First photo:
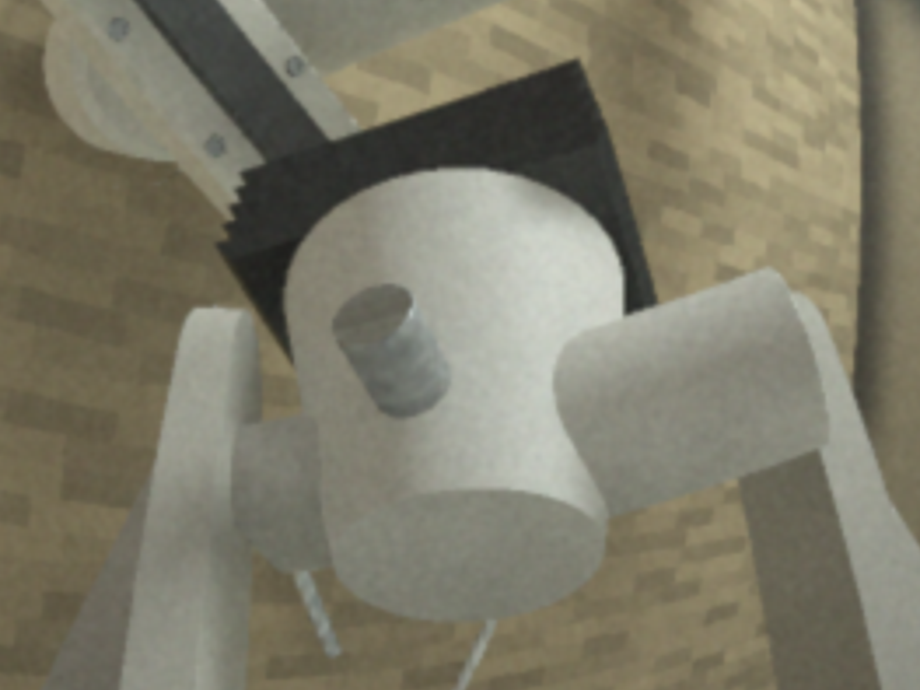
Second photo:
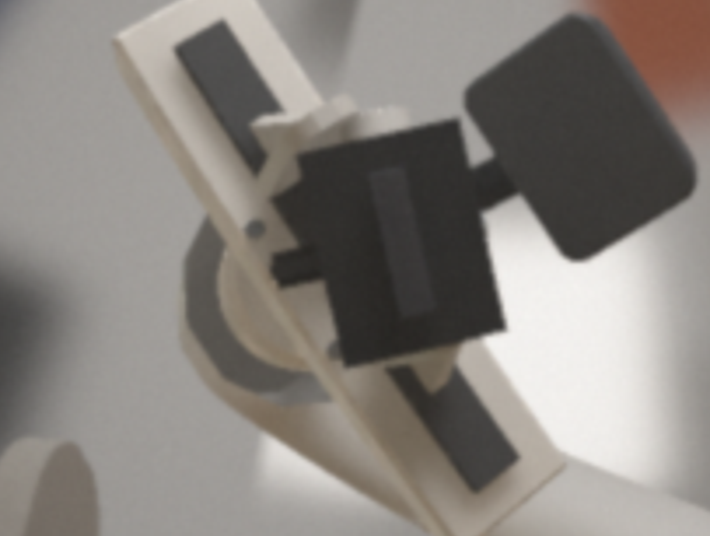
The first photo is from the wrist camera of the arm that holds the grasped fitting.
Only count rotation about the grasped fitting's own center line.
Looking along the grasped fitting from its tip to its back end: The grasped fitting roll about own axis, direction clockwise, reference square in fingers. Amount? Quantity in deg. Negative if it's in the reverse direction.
21.3
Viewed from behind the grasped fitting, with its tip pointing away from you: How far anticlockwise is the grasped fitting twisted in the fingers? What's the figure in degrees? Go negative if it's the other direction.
21.3
